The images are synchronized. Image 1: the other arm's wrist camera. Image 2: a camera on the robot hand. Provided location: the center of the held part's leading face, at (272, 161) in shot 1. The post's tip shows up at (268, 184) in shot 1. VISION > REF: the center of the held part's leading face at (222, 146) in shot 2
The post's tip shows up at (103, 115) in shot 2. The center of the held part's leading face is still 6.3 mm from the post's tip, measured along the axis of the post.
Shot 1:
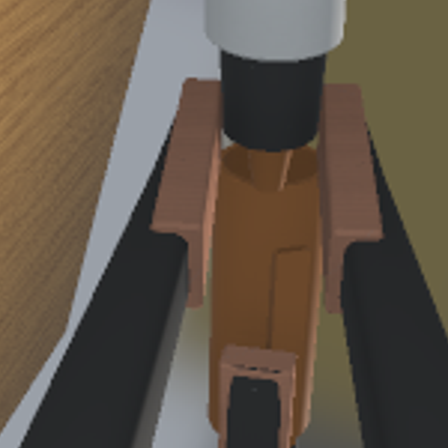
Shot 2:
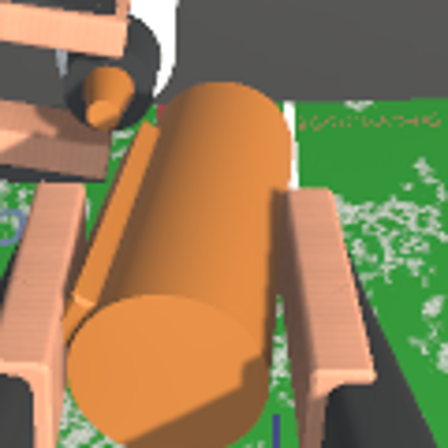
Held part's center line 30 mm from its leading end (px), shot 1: (264, 305)
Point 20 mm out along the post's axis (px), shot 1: (263, 285)
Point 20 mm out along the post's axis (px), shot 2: (92, 175)
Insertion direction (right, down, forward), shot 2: [0.02, -0.24, 0.97]
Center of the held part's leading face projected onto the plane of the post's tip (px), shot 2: (221, 128)
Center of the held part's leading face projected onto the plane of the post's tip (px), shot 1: (273, 129)

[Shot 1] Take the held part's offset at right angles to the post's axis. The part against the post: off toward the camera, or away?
away

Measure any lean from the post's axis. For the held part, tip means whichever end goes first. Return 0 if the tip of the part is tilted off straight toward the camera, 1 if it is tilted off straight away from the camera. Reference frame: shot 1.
1

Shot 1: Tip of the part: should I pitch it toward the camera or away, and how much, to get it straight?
Toward, 6.5°

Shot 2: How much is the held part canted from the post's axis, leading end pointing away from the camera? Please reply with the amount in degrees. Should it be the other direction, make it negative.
0.0
